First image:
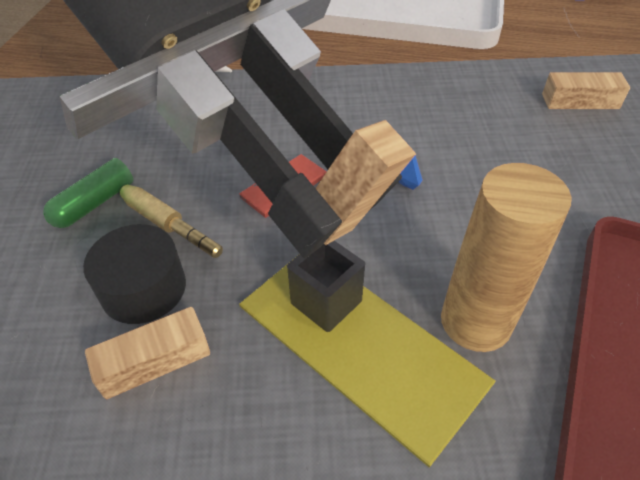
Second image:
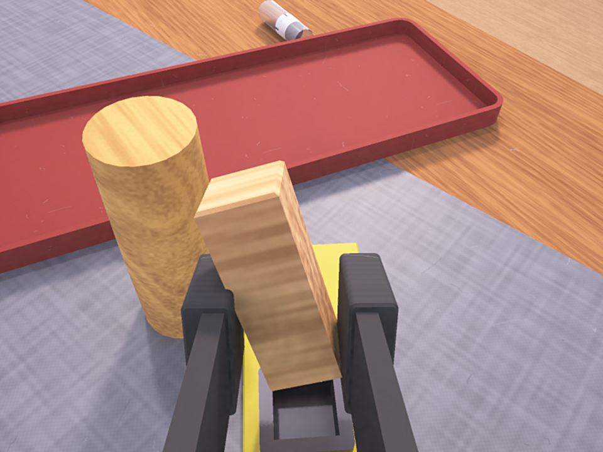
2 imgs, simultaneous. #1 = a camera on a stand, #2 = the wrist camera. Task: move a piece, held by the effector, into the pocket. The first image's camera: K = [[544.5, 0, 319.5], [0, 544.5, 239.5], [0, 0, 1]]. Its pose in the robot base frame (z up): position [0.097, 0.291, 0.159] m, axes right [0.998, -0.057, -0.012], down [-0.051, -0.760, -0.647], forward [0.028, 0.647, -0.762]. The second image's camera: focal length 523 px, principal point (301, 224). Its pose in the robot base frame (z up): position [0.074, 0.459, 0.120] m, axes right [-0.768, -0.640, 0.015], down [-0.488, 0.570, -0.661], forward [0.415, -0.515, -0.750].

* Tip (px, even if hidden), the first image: (325, 222)
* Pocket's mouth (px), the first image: (326, 264)
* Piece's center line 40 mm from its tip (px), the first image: (384, 144)
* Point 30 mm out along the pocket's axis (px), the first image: (325, 210)
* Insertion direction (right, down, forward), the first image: [0.01, 0.65, 0.76]
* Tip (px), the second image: (307, 360)
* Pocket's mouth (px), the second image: (304, 405)
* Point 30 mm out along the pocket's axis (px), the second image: (307, 344)
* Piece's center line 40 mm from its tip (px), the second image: (243, 192)
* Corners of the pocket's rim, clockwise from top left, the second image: (271, 377), (332, 373), (339, 435), (273, 439)
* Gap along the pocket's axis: 0.0237 m
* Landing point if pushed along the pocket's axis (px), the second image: (305, 406)
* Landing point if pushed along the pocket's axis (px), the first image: (325, 264)

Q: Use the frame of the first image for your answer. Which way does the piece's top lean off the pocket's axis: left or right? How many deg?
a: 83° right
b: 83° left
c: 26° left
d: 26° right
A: d

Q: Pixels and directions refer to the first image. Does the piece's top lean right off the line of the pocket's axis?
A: Yes

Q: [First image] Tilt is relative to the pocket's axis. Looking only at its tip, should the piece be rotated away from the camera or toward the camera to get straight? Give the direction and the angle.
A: Toward the camera, 2°

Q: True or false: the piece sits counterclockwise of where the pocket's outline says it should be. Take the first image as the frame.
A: False.
